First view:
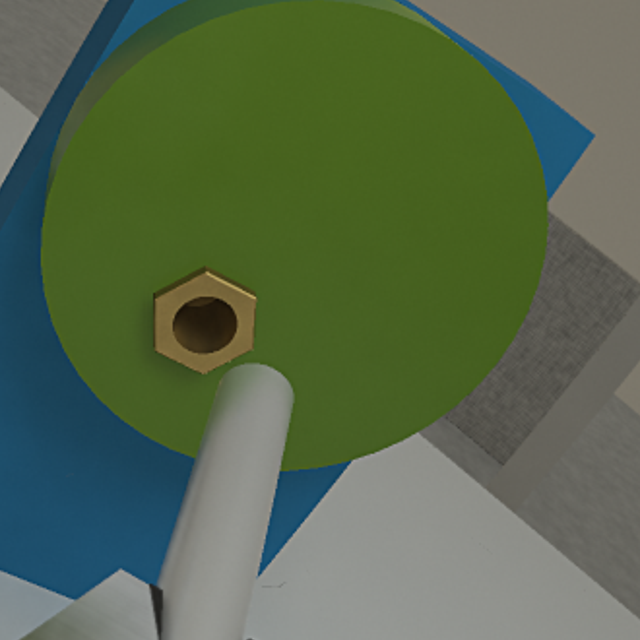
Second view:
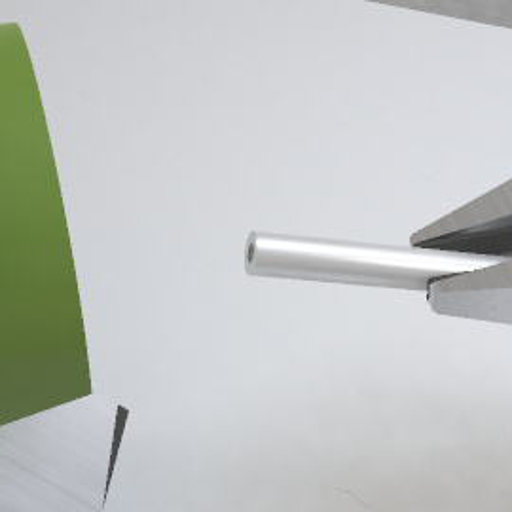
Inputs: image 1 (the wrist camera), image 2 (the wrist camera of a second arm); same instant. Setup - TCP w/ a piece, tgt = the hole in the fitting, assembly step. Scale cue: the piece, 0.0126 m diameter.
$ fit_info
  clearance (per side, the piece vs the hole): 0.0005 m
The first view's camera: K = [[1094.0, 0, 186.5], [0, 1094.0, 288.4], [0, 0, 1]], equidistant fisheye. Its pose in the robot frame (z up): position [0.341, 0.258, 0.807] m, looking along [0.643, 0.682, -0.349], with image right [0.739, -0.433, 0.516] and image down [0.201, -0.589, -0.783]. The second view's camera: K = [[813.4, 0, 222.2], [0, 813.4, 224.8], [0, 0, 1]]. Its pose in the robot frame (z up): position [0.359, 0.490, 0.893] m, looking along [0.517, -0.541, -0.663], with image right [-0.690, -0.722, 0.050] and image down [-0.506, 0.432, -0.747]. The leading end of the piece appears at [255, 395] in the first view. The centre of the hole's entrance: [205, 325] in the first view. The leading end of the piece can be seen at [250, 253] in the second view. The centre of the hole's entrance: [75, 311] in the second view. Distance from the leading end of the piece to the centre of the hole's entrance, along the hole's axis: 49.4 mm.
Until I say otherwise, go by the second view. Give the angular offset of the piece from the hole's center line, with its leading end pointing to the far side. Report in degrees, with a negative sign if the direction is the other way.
0

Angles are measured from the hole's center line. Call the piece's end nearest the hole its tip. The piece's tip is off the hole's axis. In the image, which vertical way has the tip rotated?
Up

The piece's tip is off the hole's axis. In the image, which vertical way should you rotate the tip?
Down

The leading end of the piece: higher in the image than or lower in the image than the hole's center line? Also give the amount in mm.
6.3 mm higher

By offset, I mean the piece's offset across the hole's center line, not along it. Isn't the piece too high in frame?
Yes

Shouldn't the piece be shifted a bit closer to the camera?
No

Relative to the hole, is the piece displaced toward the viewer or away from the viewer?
Toward the viewer
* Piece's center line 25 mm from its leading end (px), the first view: [230, 493]
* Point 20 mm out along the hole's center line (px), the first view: [214, 375]
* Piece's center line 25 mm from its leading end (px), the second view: [334, 261]
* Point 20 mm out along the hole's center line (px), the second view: [145, 297]
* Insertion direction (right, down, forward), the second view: [-0.95, 0.18, -0.27]
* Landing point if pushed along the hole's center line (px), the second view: [74, 287]
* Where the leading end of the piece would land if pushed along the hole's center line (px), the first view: [223, 265]
